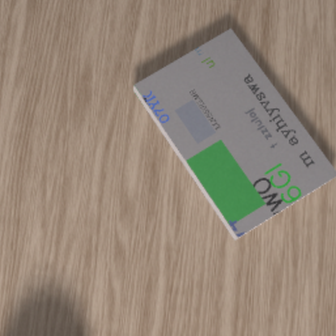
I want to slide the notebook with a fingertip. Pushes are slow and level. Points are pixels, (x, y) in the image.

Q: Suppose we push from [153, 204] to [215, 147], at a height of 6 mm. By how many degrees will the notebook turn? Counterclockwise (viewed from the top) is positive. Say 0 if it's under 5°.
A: 0
